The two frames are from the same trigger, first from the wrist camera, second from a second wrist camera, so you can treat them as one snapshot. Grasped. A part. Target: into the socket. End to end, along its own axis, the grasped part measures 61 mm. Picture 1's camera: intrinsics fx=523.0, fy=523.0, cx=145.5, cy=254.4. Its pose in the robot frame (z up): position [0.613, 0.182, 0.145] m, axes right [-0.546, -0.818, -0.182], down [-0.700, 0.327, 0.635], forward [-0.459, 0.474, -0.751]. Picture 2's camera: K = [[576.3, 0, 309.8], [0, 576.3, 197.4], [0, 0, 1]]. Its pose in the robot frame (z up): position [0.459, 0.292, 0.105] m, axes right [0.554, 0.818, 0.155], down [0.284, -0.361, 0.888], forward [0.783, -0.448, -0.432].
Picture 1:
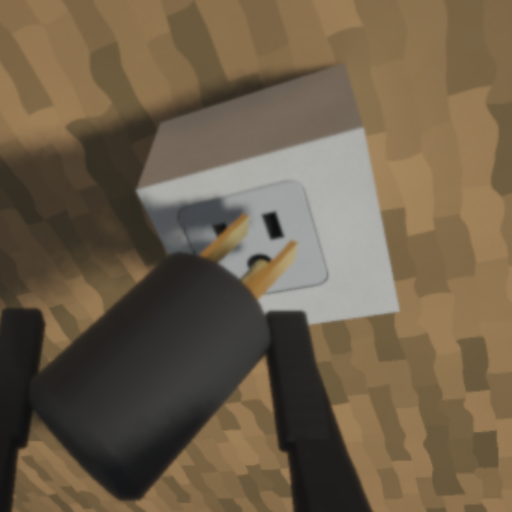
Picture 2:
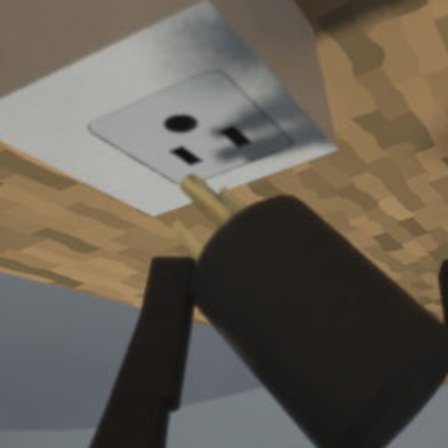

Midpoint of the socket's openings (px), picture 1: (253, 246)
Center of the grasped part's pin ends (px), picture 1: (267, 250)
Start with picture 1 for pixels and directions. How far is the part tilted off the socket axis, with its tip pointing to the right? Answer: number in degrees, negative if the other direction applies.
34
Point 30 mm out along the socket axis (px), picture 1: (249, 334)
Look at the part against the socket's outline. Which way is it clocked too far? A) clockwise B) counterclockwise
A
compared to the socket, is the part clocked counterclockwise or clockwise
clockwise
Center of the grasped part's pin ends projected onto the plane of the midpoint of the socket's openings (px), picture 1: (268, 224)
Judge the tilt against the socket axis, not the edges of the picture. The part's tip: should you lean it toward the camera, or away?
away
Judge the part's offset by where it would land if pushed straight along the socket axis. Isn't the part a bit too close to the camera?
Yes
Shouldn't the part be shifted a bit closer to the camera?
No
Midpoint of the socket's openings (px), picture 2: (197, 136)
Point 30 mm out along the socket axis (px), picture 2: (208, 270)
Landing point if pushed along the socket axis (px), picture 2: (192, 156)
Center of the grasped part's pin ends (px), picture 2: (195, 198)
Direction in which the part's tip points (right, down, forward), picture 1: [0.68, -0.60, 0.42]
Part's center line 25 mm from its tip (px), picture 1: (199, 321)
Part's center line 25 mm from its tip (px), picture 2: (268, 271)
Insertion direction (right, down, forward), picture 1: [0.18, -0.63, 0.75]
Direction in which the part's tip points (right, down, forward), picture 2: [-0.66, -0.57, 0.49]
